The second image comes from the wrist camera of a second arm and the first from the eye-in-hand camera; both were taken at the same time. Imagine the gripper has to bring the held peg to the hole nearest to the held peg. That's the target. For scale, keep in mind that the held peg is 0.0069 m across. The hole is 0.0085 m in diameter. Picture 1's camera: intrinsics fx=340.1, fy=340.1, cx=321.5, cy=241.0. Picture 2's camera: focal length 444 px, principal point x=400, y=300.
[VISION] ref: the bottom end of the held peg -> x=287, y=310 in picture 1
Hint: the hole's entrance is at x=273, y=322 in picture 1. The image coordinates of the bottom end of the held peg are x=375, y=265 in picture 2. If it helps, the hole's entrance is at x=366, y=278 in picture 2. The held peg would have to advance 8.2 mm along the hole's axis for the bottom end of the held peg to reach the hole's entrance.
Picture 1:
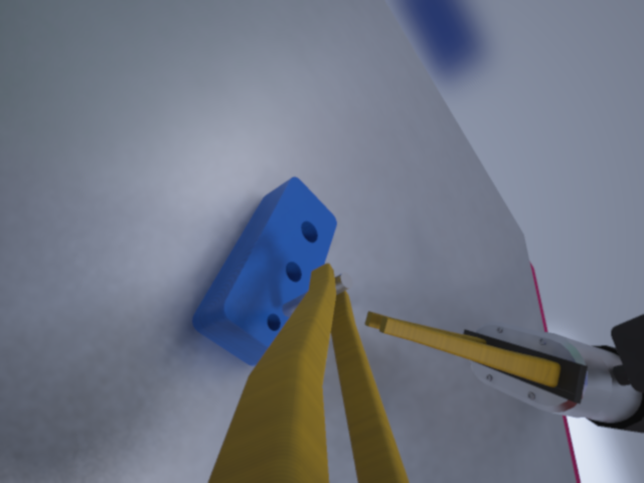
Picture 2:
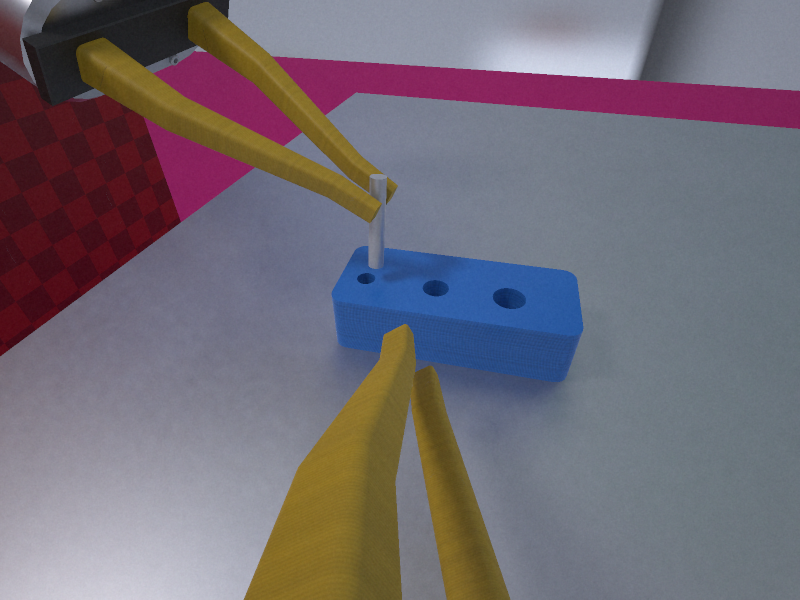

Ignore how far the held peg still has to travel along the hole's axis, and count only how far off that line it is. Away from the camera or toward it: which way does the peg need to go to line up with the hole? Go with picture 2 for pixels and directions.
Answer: away

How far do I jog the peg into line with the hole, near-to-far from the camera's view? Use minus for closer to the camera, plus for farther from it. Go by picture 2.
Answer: +1 mm

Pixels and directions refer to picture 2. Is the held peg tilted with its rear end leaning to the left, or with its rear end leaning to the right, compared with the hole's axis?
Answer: right

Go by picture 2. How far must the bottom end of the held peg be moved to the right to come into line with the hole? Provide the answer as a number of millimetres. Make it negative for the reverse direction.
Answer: -5

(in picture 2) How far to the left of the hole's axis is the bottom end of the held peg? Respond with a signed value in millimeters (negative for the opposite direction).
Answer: -5

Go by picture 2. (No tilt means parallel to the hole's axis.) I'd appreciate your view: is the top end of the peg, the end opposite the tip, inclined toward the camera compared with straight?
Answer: No
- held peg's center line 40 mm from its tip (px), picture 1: x=346, y=280
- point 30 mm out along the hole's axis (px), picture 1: x=318, y=308
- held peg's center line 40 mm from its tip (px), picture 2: x=378, y=177
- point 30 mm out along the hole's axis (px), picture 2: x=362, y=221
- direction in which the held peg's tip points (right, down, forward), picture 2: [-0.05, 0.83, 0.56]
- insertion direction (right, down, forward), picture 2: [0.00, 0.77, 0.64]
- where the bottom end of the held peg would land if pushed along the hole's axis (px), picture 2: x=376, y=279
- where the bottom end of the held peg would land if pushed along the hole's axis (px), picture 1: x=276, y=313
